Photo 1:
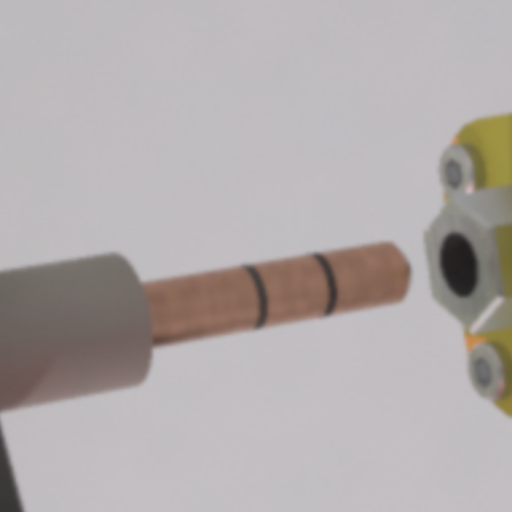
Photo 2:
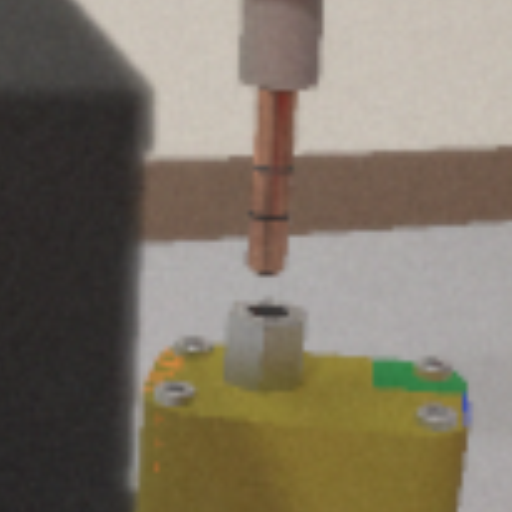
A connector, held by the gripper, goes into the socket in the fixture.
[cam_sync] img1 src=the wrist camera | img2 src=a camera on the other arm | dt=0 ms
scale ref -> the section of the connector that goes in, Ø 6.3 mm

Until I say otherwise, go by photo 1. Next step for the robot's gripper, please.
Move the connector 0.08 cm toward the viewer. Then slide it straight in.
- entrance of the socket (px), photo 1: (459, 264)
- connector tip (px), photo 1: (399, 271)
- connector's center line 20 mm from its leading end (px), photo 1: (219, 302)
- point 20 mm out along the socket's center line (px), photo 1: (283, 295)
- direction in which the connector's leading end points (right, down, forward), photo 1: [0.92, -0.14, 0.36]
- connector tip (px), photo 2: (265, 271)
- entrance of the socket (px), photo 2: (268, 311)
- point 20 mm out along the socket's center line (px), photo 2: (276, 188)
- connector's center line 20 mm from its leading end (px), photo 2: (274, 147)
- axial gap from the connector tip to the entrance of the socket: 0.64 cm
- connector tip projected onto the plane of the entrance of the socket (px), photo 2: (263, 310)
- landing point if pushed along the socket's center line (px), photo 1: (453, 261)
